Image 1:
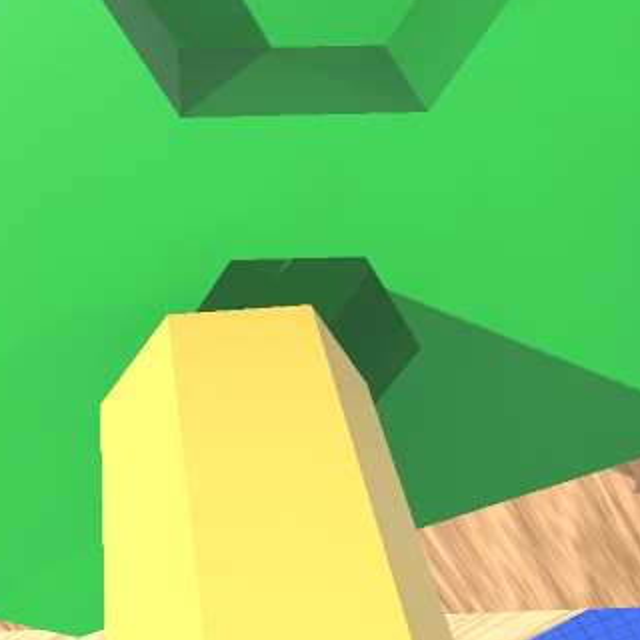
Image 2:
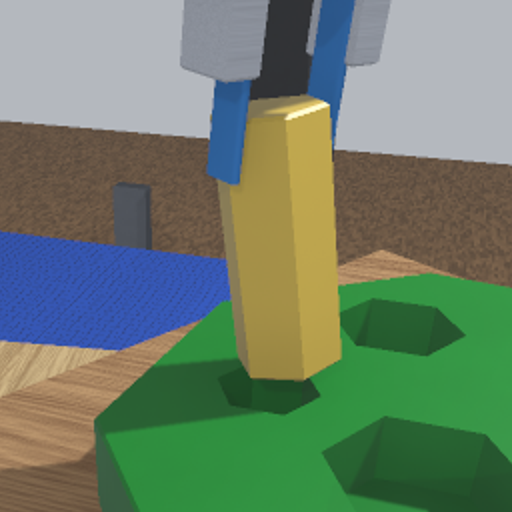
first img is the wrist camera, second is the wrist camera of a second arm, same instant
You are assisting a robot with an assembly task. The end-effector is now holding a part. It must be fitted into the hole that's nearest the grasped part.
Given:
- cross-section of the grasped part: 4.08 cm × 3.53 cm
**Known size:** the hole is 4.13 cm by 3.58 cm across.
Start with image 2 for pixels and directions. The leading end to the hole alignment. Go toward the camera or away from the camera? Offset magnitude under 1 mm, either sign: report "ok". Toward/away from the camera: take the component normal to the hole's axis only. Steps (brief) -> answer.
Image 2: leading end at (288, 359), hole at (268, 386)
Image 1: leading end at (234, 388), hole at (294, 351)
Let g be the gap along the axis, d the offset away from image 2's camera, and s the offset to the right in image 2
s ≈ 6.8 mm
In image 2 it looks 11.0 mm out along the axis: 0.86 g + 0.51 d - 0.01 s = 11.0
In image 1 it looks -10.0 mm across the axis (right is positive): -0.87 d - 0.5 s = -10.0
Solving: g = 8.4 mm, d = 7.6 mm
=> toward
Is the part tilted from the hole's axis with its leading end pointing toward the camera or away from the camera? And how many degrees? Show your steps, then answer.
Leading end at (288, 359)
50 mm back along its center line: (278, 233)
If it were straight, that would be at (300, 234)
The difference has a component of 1.8 px away from the camera
At about 1.0 px/mm, that's 1.8 / 1.0 = 1.8 mm
Its rear end leans asin(1.8 / 50) = 2° that way, so its leading end points toward the camera
=> 2 deg toward
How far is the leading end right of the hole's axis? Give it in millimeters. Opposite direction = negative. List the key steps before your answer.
Leading end at (288, 359), hole at (268, 386)
Gap along the axis ≈ 8.3 mm
Pushed straight in, it lands at (286, 378)
Its miss has a component of 17.6 px right
Scale that way ≈ 2.59 px/mm
Offset = 17.6 / 2.59 = 6.8 mm
=> 6.8
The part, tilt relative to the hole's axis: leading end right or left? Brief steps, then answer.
Leading end at (288, 359)
50 mm back along its center line: (278, 233)
If it were straight, that would be at (300, 234)
The difference has a component of 22.2 px left
At about 2.85 px/mm, that's 22.2 / 2.85 = 7.8 mm
Its rear end leans asin(7.8 / 50) = 9° that way, so its leading end points right
=> right
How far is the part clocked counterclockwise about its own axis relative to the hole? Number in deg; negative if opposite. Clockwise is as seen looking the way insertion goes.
-1
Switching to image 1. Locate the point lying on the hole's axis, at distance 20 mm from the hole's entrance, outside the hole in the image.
(312, 443)
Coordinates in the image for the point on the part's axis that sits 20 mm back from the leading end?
(255, 504)
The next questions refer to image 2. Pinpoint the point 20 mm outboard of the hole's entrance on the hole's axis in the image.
(272, 340)
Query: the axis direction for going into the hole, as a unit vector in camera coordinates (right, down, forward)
[0.00, 0.83, 0.56]
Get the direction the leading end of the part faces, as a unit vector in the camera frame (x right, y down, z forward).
[0.15, 0.85, 0.51]
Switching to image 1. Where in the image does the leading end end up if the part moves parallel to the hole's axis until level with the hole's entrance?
(230, 352)
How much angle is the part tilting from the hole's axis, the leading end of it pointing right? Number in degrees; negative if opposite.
-3
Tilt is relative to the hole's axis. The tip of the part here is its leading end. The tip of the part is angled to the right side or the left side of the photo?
It is angled to the left side.
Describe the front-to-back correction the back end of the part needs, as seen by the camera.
Leaning toward the camera
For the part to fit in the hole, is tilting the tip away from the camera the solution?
Yes
